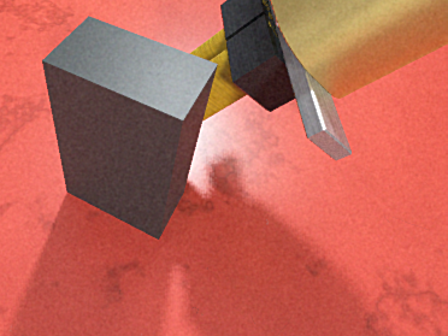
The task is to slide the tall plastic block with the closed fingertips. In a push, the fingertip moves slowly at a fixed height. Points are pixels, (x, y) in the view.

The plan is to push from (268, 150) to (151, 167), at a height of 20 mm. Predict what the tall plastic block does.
It slides, and turns clockwise by about 10° (seen from above).
